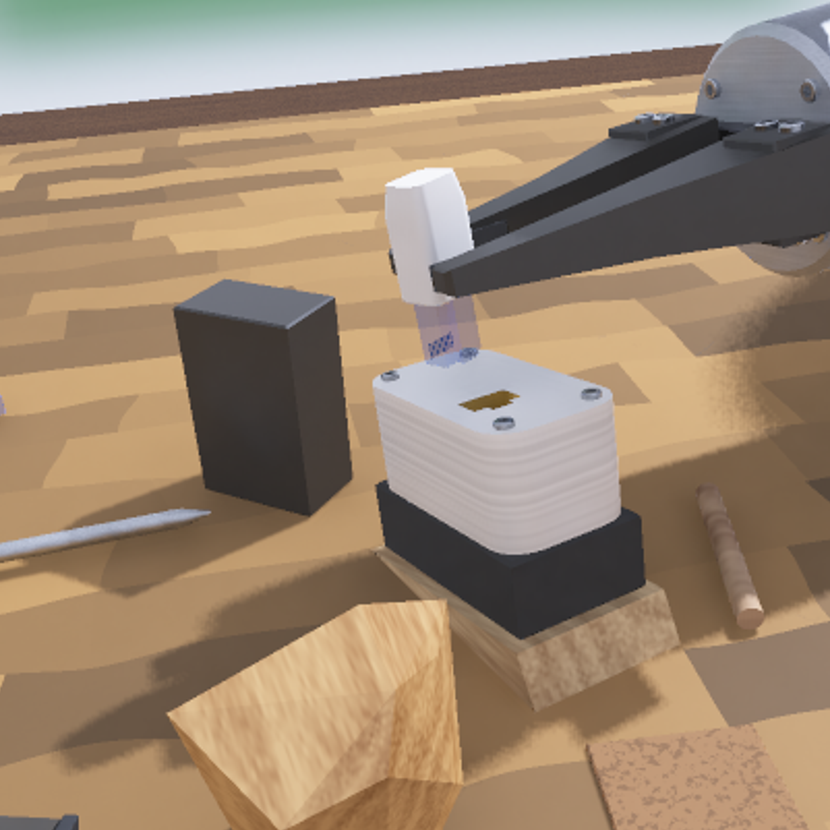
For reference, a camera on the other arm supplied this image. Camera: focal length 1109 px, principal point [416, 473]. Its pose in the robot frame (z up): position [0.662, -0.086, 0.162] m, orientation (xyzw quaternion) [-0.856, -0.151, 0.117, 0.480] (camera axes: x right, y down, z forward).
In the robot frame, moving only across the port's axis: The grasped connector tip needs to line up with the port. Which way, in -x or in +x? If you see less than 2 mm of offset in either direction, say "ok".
+x

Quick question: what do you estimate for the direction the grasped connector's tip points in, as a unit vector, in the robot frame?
[0.15, 0.00, -0.99]

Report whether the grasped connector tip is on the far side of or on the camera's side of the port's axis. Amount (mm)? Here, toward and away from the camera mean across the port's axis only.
far side, 12.9 mm

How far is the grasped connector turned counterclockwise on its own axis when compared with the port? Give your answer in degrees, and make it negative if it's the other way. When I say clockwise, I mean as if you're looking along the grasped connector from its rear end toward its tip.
16

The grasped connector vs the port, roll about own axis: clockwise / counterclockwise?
counterclockwise

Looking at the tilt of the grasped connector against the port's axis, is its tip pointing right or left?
right

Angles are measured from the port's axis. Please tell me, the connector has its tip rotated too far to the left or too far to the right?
Too far to the right.

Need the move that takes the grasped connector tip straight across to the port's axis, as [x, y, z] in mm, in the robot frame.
[10.7, -9.4, 2.4]

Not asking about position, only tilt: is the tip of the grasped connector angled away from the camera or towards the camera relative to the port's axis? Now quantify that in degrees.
away, 5°

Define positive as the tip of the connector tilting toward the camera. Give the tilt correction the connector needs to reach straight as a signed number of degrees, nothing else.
5

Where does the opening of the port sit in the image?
[489, 400]

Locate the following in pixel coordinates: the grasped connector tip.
[453, 356]

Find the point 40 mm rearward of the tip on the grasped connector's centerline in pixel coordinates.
[419, 179]

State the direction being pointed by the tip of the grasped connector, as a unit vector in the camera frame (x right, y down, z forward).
[0.19, 0.87, 0.45]

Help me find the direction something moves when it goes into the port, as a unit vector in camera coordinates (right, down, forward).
[0.14, 0.92, 0.38]

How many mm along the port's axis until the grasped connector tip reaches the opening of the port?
7.0 mm

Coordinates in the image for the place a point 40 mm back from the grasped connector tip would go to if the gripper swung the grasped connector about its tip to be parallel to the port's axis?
[429, 174]

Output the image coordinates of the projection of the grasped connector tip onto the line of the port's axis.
[485, 369]

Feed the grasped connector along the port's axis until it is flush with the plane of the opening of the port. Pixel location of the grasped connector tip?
[457, 385]

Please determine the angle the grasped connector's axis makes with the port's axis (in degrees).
6°
